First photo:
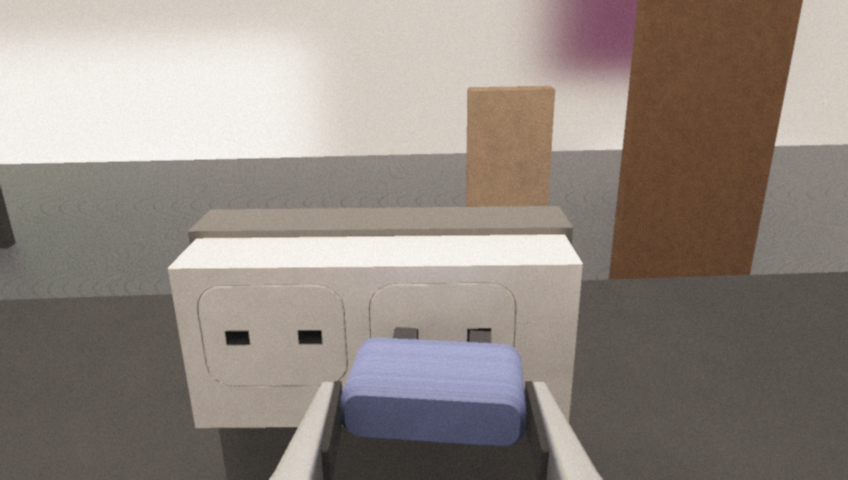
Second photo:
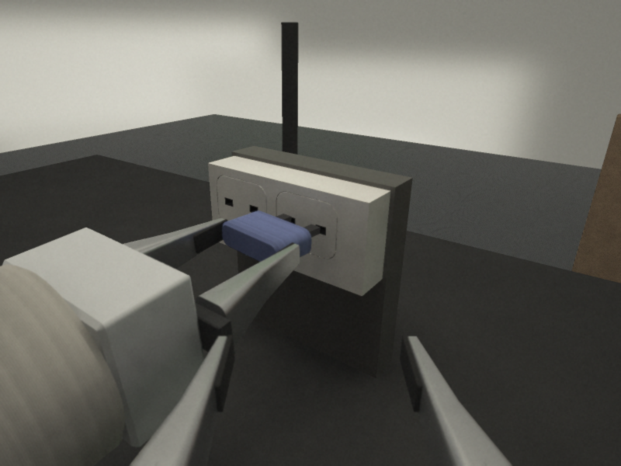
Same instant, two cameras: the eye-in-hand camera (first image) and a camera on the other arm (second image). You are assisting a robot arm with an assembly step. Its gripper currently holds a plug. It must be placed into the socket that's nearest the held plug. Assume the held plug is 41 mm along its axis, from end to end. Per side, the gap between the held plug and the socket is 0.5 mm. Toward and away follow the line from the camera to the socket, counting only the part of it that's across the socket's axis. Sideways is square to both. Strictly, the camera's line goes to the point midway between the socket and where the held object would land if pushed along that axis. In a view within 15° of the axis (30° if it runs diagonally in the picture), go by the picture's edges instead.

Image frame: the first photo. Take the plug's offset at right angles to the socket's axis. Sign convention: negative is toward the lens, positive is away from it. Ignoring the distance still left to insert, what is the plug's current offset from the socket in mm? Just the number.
-2.5

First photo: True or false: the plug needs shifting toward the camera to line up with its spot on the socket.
False

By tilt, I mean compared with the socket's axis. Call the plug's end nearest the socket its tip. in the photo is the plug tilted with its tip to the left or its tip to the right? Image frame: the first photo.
right

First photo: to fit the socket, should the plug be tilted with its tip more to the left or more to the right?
left

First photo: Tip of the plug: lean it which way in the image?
Left
